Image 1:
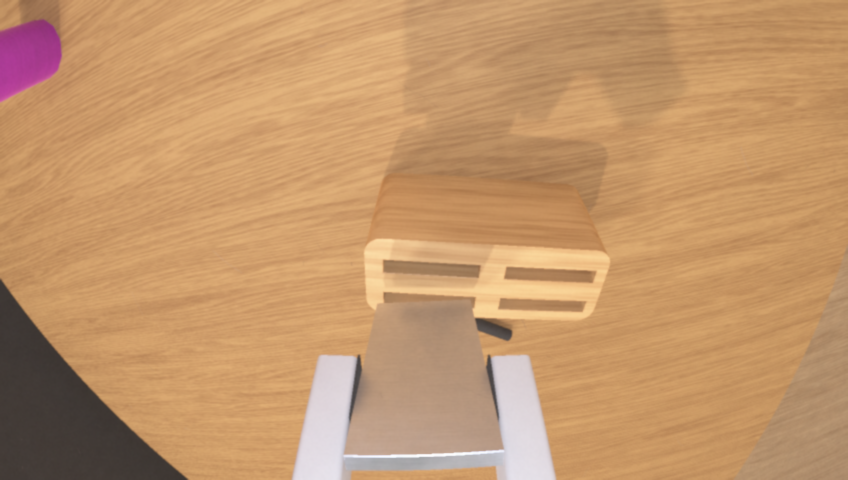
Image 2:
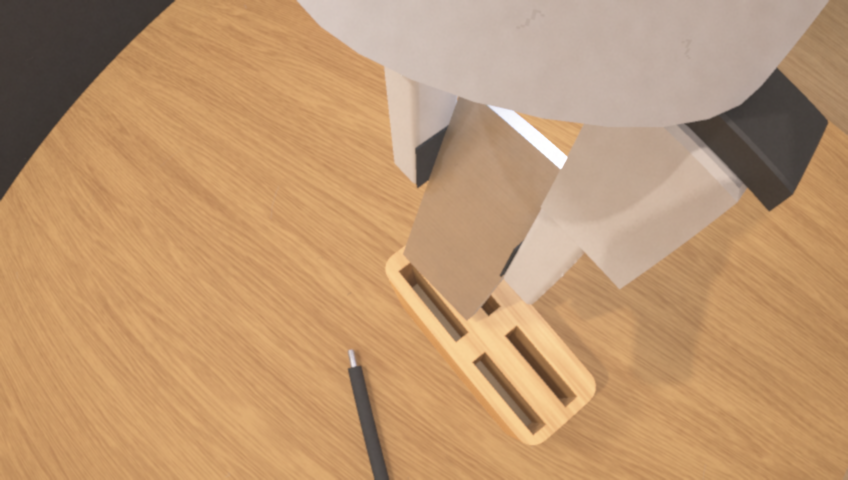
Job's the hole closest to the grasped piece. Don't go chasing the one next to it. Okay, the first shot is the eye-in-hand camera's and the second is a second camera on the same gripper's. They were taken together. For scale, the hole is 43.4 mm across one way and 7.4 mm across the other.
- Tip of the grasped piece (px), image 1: (424, 307)
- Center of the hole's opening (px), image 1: (429, 300)
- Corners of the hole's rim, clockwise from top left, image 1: (383, 292), (475, 297), (474, 308), (383, 303)
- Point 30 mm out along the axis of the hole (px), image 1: (427, 348)
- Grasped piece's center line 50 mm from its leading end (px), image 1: (424, 366)
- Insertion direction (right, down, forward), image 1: [0.04, -0.57, 0.82]
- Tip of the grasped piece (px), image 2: (438, 284)
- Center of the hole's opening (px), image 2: (432, 301)
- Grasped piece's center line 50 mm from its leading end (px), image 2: (471, 222)
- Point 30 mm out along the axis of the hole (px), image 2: (429, 283)
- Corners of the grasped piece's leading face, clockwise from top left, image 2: (402, 254), (411, 248), (475, 313), (466, 321)
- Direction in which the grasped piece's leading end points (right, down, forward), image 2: [-0.21, 0.51, 0.83]
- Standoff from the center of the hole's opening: 10.5 mm
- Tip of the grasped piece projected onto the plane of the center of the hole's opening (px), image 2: (439, 290)
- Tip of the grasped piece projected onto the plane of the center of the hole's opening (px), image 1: (424, 291)
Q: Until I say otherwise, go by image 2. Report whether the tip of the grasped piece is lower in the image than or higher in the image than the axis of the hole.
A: Higher
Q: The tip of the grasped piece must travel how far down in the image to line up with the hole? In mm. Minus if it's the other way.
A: 5.3
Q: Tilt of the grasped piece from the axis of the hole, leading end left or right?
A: Left
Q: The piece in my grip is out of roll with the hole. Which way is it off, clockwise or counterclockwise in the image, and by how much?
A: Counterclockwise, by 5°.
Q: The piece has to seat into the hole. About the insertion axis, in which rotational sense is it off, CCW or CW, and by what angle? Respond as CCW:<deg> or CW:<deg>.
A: CCW:5
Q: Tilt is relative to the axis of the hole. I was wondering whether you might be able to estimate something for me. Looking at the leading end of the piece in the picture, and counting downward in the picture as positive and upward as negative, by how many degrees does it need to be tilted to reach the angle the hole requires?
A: -10°
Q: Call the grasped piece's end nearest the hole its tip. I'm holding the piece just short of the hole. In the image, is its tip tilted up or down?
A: Down
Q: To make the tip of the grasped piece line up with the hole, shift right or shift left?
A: Left
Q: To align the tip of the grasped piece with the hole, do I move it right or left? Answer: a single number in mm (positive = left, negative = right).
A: 3.0
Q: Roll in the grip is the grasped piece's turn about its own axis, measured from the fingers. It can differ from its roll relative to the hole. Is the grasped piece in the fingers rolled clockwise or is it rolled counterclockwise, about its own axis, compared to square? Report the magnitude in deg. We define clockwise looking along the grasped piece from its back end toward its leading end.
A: Counterclockwise, 3°
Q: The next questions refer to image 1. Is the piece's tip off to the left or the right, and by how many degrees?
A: The left, 2°
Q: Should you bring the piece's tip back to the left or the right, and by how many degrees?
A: The right, 2°
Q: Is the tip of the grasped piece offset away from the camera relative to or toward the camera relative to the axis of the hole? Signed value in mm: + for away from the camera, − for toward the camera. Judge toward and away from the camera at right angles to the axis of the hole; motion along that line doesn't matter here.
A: -5.6
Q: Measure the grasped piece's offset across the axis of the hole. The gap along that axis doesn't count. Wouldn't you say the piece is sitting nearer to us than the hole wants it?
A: Yes
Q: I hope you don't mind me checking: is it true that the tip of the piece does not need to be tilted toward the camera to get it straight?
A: No
